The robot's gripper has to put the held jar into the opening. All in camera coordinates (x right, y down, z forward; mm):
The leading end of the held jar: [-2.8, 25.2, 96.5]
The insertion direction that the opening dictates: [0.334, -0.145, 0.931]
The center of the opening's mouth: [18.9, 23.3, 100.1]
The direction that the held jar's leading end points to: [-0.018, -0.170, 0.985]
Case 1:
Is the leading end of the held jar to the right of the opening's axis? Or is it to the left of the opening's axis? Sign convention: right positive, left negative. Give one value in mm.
-19
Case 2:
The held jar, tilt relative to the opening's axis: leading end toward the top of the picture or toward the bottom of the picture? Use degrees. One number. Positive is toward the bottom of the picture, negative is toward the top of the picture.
-1
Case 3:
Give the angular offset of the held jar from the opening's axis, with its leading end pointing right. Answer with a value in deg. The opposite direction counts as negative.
-21
